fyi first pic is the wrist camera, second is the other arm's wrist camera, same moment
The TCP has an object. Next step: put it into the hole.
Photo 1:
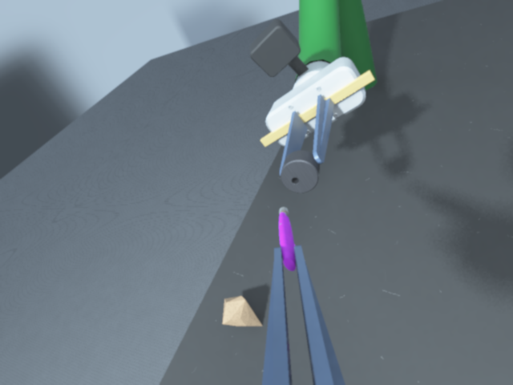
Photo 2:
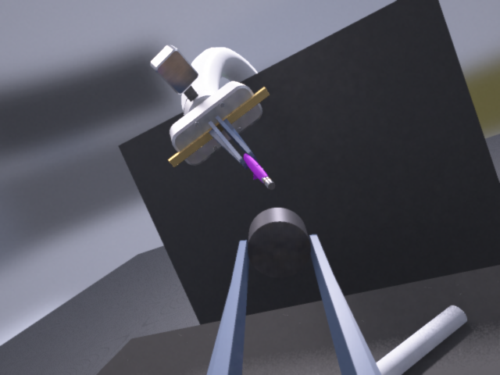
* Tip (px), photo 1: (283, 211)
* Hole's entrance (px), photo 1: (295, 180)
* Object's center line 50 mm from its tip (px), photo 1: (288, 252)
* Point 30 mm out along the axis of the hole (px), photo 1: (289, 204)
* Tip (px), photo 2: (271, 186)
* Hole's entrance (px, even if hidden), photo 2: (285, 234)
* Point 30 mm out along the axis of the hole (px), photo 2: (282, 210)
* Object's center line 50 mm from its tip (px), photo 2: (249, 161)
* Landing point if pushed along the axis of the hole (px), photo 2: (274, 218)
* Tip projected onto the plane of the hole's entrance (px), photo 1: (293, 168)

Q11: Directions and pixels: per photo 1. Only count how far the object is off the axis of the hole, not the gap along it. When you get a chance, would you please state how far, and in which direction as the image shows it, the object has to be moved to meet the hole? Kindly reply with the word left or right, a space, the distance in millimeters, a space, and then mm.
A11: right 3 mm

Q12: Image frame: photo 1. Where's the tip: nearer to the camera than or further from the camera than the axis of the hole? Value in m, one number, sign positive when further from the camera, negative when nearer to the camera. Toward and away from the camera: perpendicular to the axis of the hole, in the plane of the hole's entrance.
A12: -0.009

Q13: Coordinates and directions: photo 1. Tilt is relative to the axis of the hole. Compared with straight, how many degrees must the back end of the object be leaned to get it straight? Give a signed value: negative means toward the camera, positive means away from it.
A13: +17°

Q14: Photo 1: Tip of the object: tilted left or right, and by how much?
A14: Left by 7°
